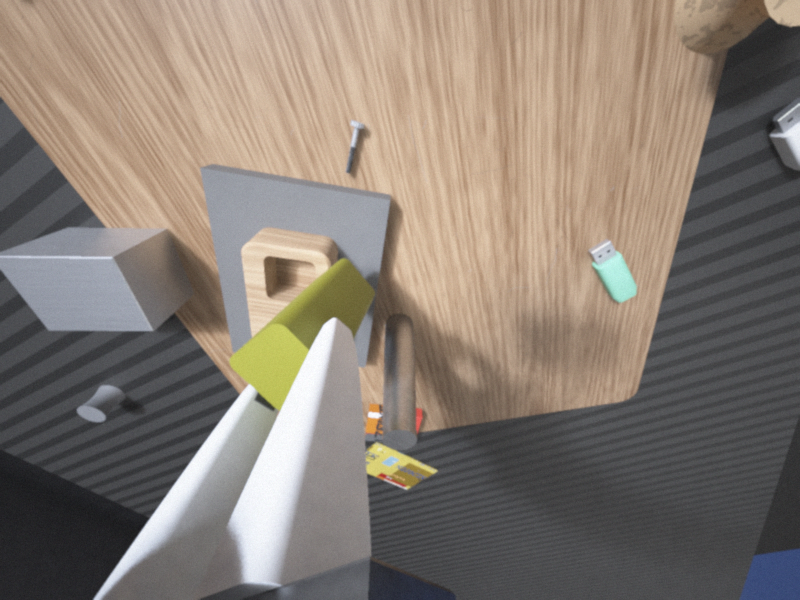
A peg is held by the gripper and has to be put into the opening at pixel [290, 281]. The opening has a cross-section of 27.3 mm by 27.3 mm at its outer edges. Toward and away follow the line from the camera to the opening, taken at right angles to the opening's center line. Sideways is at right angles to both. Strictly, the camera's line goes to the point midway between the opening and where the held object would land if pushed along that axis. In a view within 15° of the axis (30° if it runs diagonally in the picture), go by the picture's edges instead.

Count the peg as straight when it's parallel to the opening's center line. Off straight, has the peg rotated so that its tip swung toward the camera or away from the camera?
Away from the camera

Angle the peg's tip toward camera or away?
toward

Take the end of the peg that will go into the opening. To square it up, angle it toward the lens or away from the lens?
Toward the lens

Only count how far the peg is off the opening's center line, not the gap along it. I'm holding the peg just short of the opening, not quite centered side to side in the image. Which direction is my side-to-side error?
Rightward.

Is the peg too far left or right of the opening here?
right

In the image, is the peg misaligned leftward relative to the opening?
No

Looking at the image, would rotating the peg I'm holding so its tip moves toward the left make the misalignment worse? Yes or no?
No
